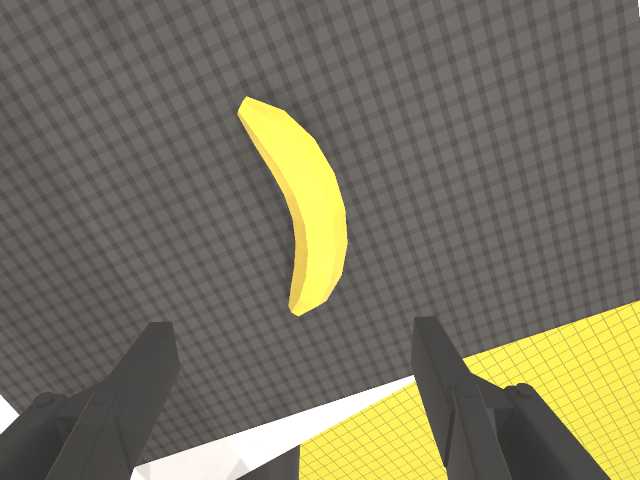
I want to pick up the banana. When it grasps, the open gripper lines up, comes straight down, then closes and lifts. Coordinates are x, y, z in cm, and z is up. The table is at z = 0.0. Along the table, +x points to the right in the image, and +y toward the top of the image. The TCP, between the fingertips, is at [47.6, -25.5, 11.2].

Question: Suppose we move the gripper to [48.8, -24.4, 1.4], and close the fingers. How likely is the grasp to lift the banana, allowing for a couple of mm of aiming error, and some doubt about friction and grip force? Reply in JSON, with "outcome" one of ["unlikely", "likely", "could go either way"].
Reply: {"outcome": "could go either way"}

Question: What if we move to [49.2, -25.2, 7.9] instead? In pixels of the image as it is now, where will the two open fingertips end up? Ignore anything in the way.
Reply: [234, 293] and [430, 289]
